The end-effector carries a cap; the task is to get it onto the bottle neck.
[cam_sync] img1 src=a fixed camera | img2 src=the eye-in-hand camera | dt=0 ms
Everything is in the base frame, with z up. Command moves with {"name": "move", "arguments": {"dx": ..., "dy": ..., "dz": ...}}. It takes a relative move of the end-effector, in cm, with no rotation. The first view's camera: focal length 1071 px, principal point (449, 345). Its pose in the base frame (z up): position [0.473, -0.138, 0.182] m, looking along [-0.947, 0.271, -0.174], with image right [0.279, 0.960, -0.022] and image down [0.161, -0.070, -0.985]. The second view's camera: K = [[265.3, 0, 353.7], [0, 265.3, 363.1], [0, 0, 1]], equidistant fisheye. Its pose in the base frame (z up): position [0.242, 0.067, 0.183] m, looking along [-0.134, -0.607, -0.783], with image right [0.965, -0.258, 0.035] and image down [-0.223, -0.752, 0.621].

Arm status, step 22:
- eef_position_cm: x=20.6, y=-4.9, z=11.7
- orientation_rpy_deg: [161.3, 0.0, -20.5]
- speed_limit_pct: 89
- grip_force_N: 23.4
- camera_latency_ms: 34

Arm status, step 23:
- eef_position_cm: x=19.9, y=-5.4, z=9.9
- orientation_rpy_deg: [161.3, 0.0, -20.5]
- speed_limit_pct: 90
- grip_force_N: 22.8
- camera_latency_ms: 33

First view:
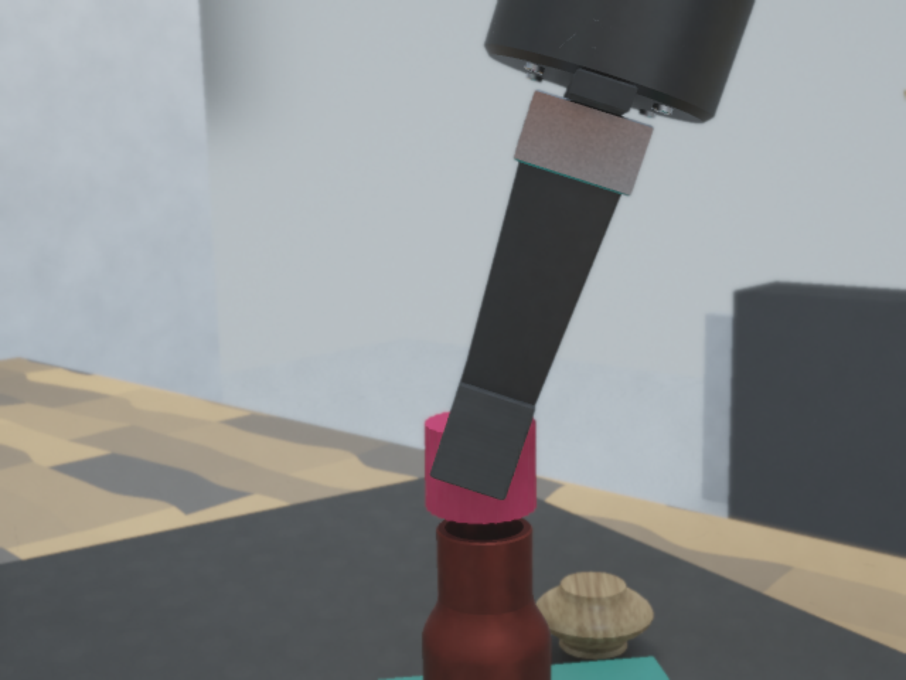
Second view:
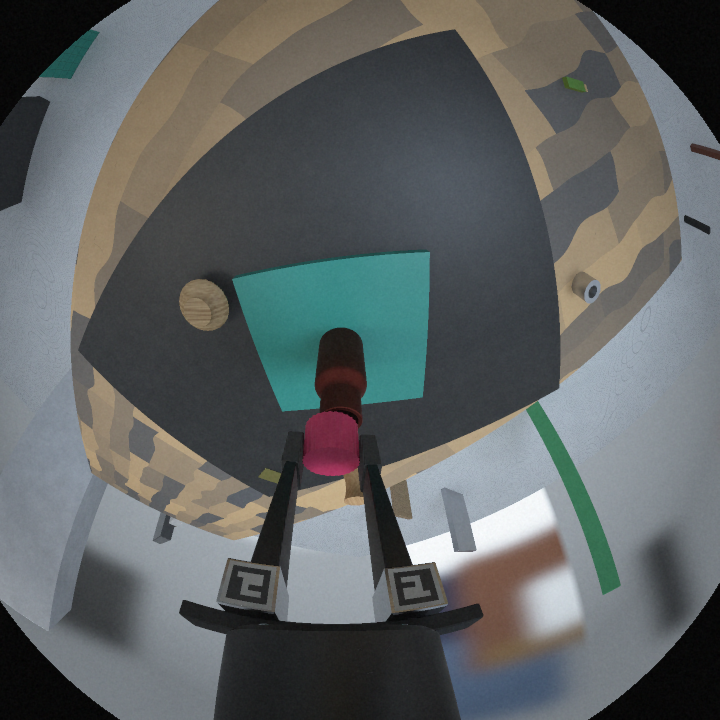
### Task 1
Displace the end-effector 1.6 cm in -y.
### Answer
{"name": "move", "arguments": {"dx": 0.0, "dy": -1.6, "dz": 0.0}}

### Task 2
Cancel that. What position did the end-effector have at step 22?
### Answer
x=20.6, y=-4.9, z=11.7
